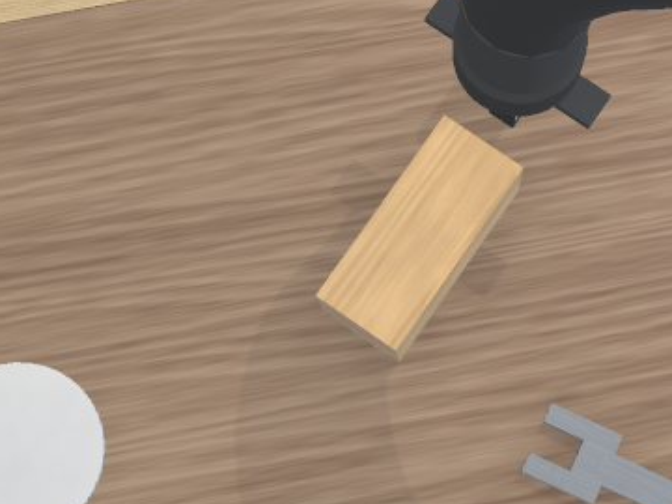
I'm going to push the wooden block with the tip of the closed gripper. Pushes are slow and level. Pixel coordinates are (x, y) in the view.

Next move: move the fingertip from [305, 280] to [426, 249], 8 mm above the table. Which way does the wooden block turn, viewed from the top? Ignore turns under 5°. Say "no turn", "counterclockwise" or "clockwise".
counterclockwise
